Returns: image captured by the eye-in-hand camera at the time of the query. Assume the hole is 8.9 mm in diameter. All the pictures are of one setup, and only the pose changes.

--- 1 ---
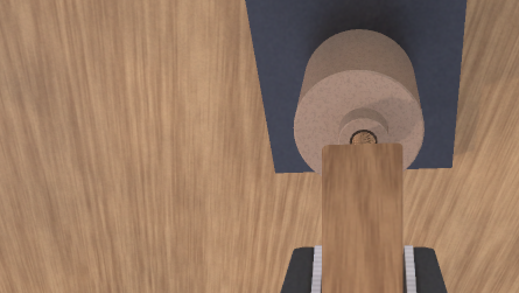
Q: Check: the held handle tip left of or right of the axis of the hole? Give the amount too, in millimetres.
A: 0.0 mm
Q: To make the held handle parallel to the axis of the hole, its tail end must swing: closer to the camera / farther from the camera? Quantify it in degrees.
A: 0 degrees
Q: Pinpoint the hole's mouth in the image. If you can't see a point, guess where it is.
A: (363, 142)

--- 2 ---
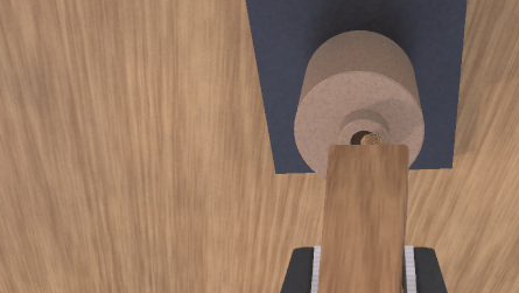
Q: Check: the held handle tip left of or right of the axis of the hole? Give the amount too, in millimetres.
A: Right, 2.7 mm
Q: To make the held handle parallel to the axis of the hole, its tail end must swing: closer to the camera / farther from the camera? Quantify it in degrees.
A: 0 degrees
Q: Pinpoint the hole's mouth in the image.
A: (364, 143)

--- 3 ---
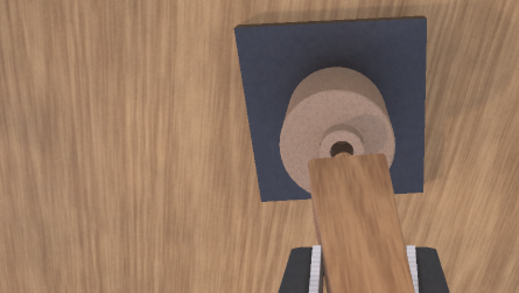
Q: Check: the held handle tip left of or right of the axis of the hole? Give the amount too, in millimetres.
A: Right, 0.4 mm
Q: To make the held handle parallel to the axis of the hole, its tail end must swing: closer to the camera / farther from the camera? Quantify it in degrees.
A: Closer, 2 degrees
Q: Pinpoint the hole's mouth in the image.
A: (342, 152)

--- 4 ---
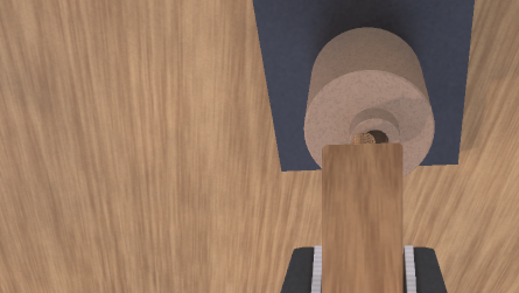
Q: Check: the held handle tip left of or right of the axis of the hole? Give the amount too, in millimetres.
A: Left, 3.7 mm
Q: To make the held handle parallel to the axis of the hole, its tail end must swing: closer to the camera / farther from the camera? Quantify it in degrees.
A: Farther, 1 degree
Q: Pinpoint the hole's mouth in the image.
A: (374, 142)

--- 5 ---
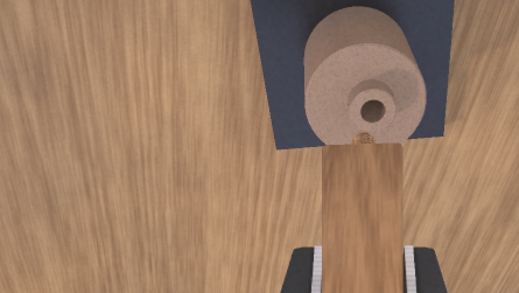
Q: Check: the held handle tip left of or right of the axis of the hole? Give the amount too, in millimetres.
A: Left, 5.3 mm
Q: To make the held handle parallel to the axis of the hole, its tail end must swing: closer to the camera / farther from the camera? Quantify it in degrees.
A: Farther, 3 degrees
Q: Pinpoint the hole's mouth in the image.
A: (373, 111)

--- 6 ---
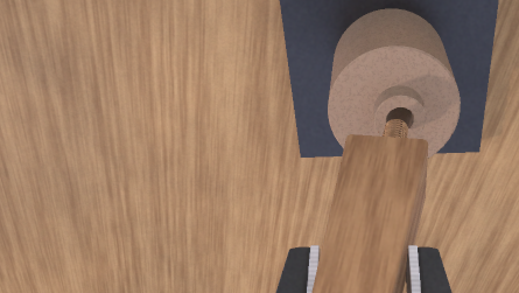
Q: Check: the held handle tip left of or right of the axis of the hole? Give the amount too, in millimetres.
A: Left, 1.5 mm
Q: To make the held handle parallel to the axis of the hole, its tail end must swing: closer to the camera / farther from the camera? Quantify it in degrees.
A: Closer, 4 degrees
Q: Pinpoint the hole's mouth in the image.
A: (400, 120)

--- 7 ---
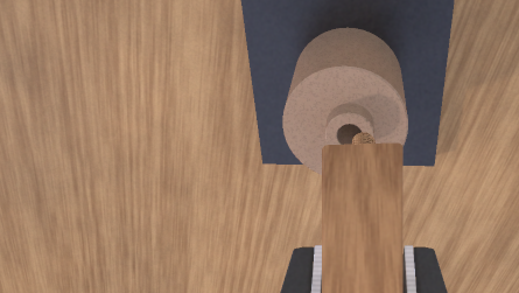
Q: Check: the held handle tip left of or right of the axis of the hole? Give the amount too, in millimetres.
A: Right, 4.8 mm
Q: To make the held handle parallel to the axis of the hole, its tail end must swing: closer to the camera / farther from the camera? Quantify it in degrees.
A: 0 degrees
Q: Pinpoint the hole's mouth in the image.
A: (349, 135)

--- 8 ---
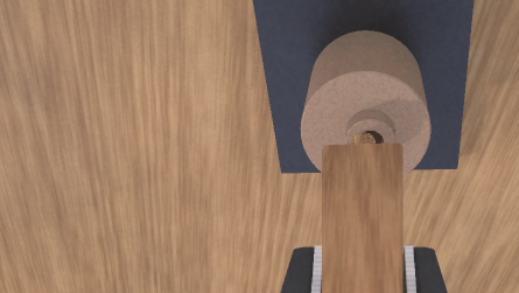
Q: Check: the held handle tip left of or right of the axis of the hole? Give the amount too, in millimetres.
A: Left, 2.2 mm
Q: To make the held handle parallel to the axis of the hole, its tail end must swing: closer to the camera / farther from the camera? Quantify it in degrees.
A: 0 degrees
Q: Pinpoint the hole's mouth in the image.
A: (370, 143)
